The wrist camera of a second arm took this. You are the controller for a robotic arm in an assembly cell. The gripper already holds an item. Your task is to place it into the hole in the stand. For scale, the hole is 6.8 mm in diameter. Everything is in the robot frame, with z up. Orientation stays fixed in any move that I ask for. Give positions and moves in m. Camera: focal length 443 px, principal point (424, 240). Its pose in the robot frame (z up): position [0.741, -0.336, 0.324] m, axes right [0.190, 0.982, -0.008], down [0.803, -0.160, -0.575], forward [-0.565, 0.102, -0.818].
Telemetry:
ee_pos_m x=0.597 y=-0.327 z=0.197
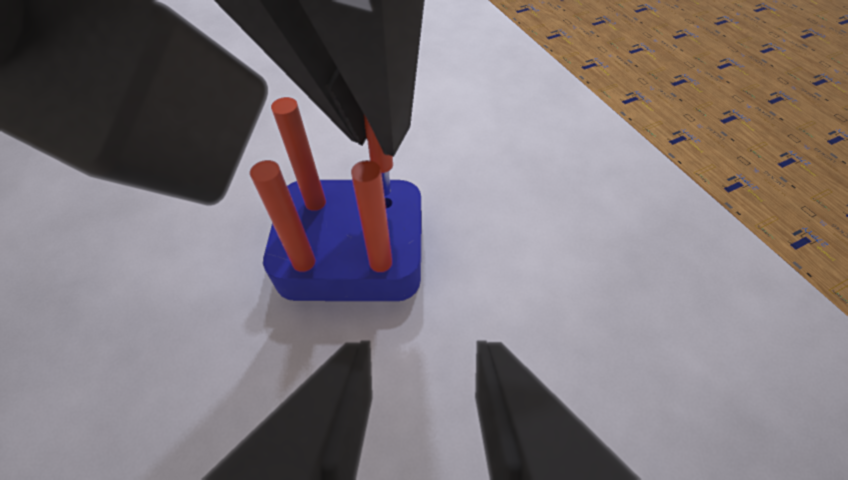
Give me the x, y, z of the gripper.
x=0.597 y=-0.327 z=0.197
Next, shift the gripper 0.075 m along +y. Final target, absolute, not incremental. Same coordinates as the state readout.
x=0.597 y=-0.252 z=0.197
